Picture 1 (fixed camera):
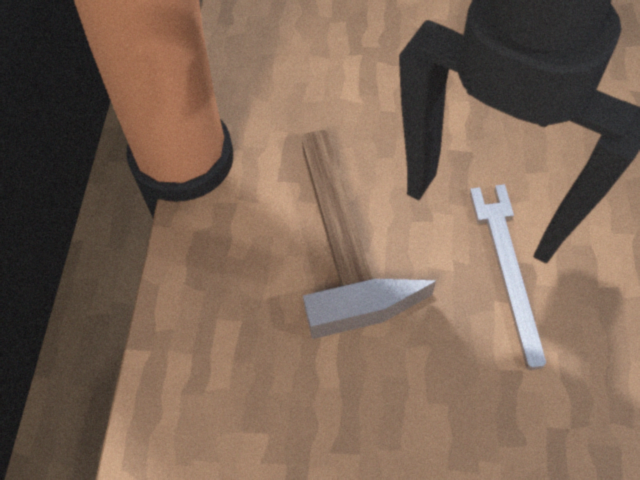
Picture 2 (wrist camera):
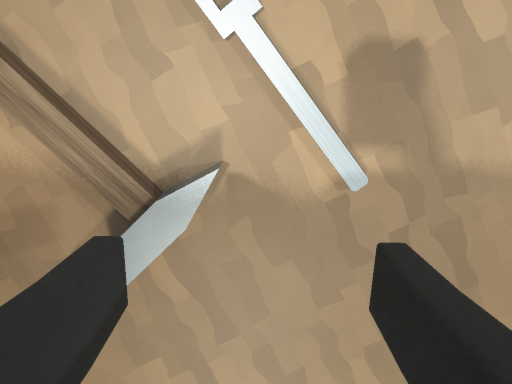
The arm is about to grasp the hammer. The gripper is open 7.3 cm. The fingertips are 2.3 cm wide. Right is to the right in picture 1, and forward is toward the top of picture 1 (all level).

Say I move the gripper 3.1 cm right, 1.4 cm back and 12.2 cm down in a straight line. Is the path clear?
Yes.
